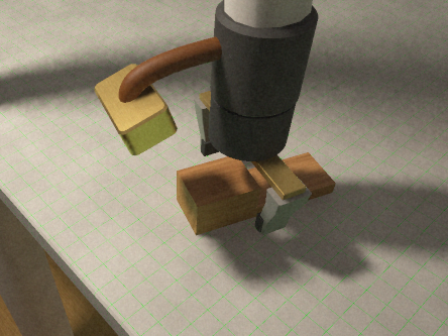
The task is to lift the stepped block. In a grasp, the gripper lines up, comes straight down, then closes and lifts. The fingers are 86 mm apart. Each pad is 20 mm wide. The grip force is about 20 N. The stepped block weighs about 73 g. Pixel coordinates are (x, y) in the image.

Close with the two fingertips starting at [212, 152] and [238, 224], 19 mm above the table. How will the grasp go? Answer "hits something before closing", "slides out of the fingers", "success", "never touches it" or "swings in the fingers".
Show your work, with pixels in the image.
Way in: clear.
The fingers overlap it by 17 mm from their tips.
Width at the pads: 46 mm
Once gripped, the pads press on it about 10° from head-on.
Weight: about 73 g
Center of mass: [238, 190], 12 mm horizontally from the middle of where it's gripped
The pads can hold that.
Answer: success
